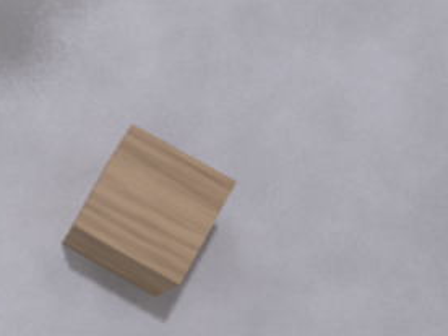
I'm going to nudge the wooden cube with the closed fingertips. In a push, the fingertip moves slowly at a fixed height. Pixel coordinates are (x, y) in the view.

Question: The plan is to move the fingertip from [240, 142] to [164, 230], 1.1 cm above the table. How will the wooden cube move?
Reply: It slides, and turns clockwise by about 25° (seen from above).
